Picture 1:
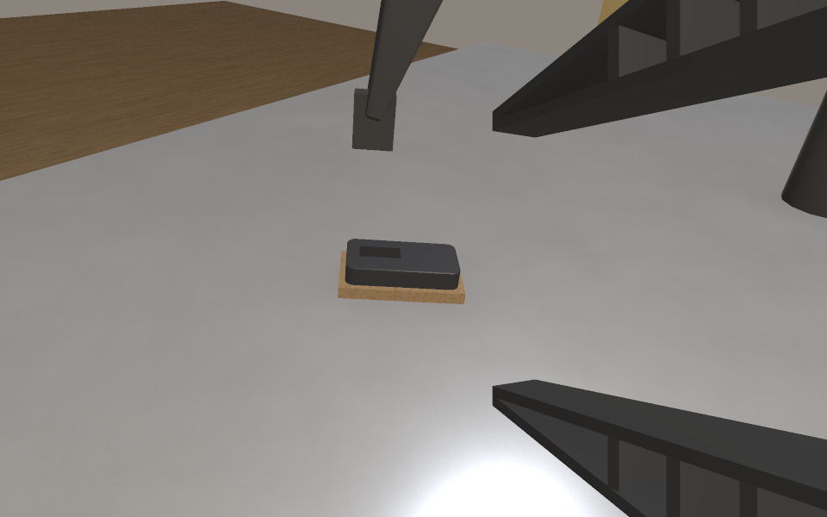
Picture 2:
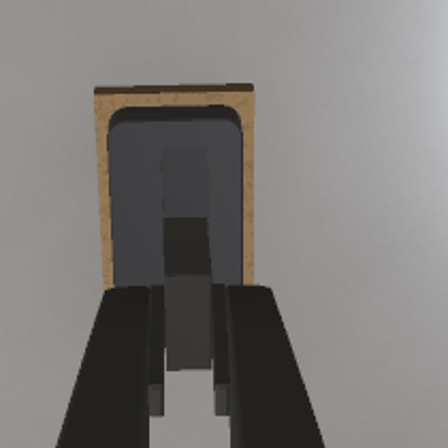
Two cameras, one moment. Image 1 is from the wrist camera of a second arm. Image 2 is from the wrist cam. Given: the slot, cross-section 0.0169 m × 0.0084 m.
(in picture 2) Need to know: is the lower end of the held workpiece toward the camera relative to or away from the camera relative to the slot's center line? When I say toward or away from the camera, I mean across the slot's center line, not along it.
toward
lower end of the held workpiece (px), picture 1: [372, 147]
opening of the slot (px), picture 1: [380, 252]
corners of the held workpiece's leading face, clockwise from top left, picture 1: [352, 143], [392, 145], [392, 151], [351, 148]
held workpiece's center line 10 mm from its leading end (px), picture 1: [373, 121]
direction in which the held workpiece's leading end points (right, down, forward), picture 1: [-0.09, 0.87, 0.49]
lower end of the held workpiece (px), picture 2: [185, 262]
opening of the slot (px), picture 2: [184, 190]
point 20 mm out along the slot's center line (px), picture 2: [186, 234]
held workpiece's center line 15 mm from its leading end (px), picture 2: [187, 305]
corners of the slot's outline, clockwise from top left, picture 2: [160, 147], [207, 146], [208, 232], [163, 233]
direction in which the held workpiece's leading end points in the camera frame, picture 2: [-0.02, -0.45, 0.89]
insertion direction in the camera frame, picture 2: [-0.01, -0.46, 0.89]
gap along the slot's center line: 45 mm
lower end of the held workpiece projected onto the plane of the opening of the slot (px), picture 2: [182, 159]
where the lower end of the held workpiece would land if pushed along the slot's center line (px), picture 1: [365, 251]

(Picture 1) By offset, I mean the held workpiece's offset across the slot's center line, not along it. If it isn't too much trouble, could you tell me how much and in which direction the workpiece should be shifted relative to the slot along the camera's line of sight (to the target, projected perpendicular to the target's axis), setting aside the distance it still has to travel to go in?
1 mm away from the camera

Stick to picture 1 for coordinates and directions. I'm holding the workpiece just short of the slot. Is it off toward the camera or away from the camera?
It's off toward the camera.
